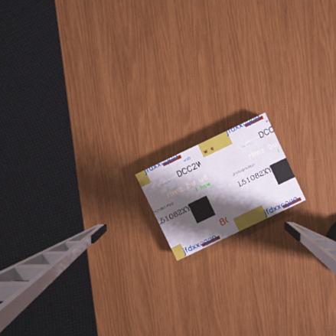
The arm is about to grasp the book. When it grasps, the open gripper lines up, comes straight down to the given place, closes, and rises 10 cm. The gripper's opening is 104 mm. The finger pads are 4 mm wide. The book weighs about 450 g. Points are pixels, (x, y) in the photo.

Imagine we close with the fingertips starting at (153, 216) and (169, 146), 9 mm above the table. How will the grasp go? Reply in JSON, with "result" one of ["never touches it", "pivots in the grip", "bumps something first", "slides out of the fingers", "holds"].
{"result": "slides out of the fingers"}
